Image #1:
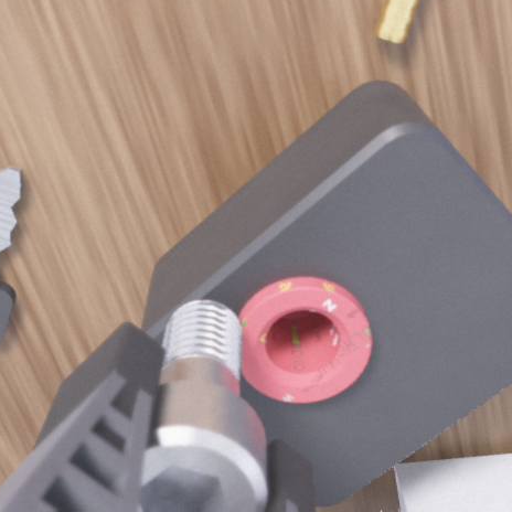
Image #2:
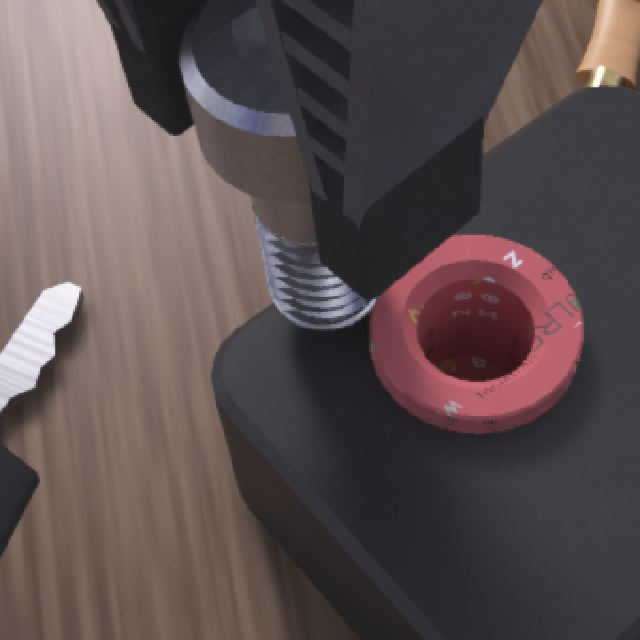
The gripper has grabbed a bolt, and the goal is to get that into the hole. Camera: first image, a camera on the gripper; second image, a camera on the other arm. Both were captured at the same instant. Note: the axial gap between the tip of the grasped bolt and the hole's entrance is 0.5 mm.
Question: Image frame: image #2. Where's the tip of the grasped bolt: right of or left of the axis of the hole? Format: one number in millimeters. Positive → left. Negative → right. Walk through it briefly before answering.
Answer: Leading end at (326, 285), hole at (476, 322)
Gap along the axis ≈ 0.5 mm
Pushed straight in, it lands at (326, 287)
Its miss has a component of 150.5 px left
Scale that way ≈ 7.29 px/mm
Offset = 150.5 / 7.29 = 20.6 mm
So: 20.6
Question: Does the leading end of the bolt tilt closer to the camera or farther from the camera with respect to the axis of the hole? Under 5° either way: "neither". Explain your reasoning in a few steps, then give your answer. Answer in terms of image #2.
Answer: If it were straight, the bolt would be seen about 32° from end-on
It's seen about 34° from end-on
Its back end leans 34 - 32 = 2° farther from the camera, so its leading end points closer to the camera
So: neither
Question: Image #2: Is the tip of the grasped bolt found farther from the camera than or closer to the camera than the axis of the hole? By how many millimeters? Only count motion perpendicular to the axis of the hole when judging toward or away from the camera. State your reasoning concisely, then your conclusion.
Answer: Image #2: leading end at (326, 285), hole at (476, 322)
Image #1: leading end at (204, 331), hole at (303, 348)
Let g be the gap along the axis, d the offset away from image #2's camera, and s the offset to the right in image #2
s ≈ -20.6 mm
In image #2 it looks 2.8 mm out along the axis: 0.51 g + 0.86 d + 0.1 s = 2.8
In image #1 it looks -6.3 mm out along the axis: 0.57 g - 0.81 d + 0.11 s = -6.3
Solving: g = 0.5 mm, d = 5.3 mm
So: 5.3 mm farther
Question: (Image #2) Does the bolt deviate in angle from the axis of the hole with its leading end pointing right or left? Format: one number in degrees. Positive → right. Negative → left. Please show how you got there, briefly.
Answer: Leading end at (326, 285)
10 mm back along its center line: (320, 242)
If it were straight, that would be at (322, 244)
The difference has a component of 2.5 px left
At about 7.61 px/mm, that's 2.5 / 7.61 = 0.3 mm
Its back end leans asin(0.3 / 10) = 2° that way, so its leading end points right
So: 2
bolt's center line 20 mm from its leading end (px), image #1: (197, 389)
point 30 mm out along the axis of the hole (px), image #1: (319, 447)
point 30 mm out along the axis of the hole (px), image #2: (491, 191)
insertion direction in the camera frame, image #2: [0.01, 0.49, 0.87]
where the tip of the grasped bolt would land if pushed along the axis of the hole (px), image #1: (204, 330)
